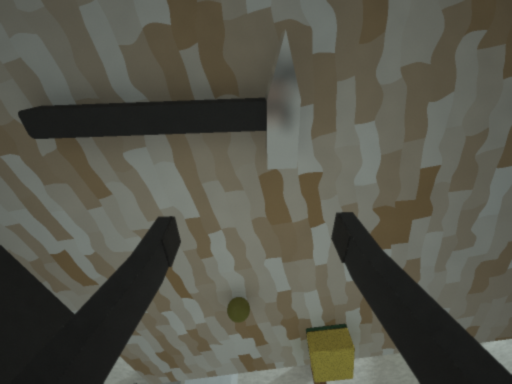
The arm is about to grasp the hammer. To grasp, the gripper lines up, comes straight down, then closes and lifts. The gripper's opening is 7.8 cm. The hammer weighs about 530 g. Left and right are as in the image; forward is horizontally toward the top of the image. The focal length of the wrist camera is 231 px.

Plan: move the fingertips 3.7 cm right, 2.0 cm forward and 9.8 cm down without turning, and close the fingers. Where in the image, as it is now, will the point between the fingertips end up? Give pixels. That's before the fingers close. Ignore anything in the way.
(298, 132)

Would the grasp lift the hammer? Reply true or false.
false

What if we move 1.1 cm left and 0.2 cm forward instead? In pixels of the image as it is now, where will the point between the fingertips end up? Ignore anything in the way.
(233, 223)

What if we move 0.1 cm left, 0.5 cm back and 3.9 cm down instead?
(253, 196)

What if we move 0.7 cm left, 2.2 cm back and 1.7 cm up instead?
(242, 285)
